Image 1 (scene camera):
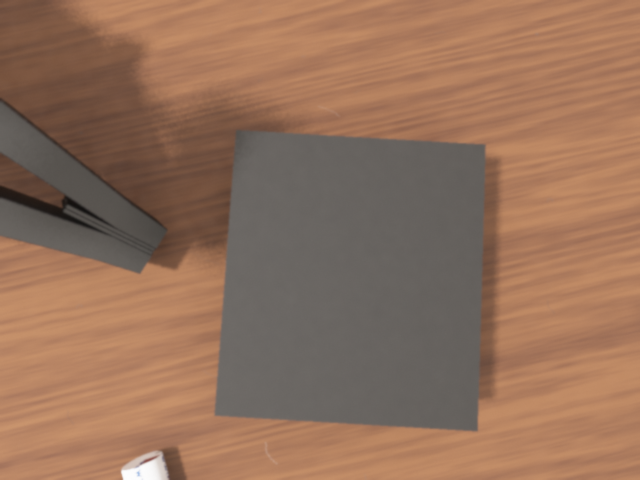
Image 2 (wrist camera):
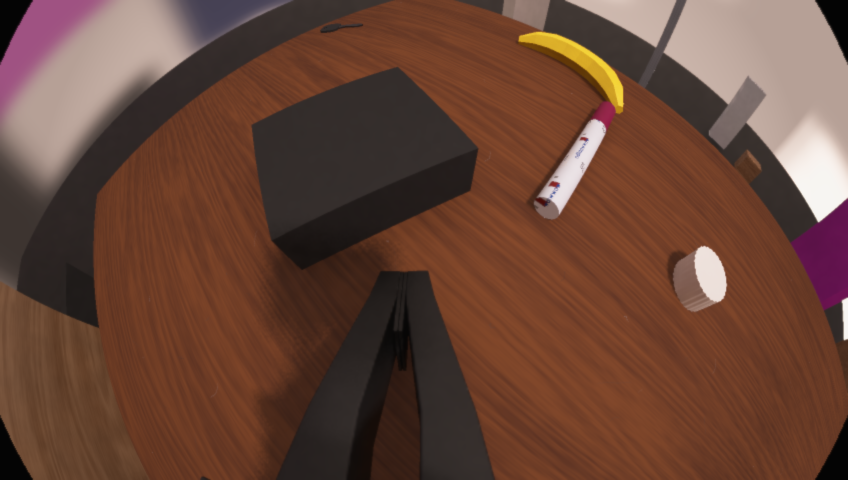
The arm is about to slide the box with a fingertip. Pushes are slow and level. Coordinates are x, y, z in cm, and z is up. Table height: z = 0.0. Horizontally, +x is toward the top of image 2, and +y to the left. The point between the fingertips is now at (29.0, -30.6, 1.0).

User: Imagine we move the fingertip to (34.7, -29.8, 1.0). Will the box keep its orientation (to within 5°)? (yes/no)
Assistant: no

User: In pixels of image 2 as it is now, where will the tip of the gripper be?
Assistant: (394, 189)

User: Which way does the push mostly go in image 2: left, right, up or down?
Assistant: up

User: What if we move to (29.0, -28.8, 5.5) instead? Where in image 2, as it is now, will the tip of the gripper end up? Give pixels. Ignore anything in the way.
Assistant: (339, 250)

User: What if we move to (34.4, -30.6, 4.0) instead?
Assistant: (404, 154)
